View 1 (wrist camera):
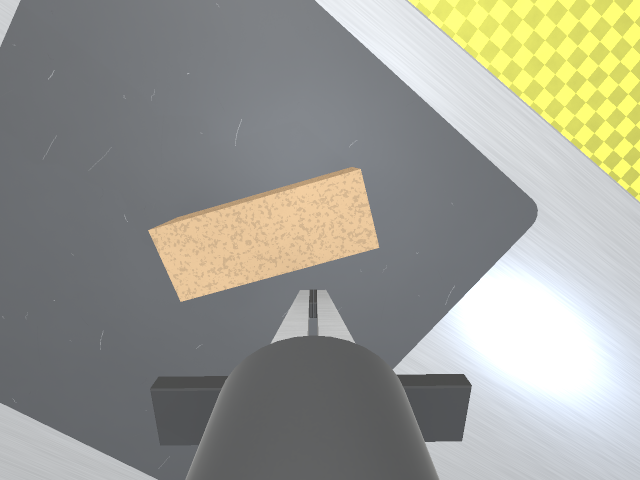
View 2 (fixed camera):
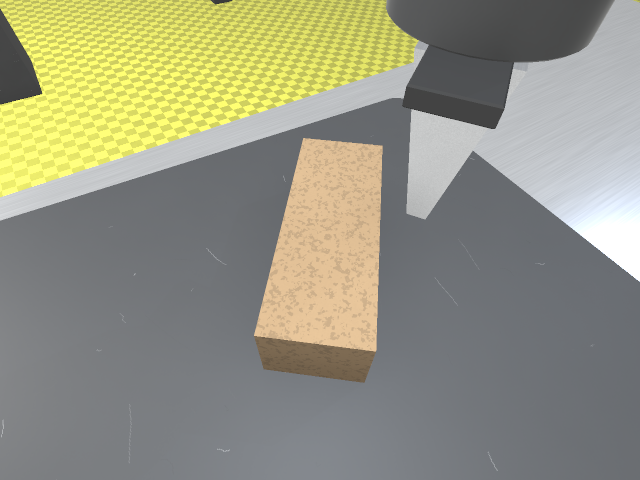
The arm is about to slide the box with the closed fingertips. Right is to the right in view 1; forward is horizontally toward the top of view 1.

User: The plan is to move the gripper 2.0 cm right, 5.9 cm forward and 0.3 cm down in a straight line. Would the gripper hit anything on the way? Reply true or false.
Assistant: true
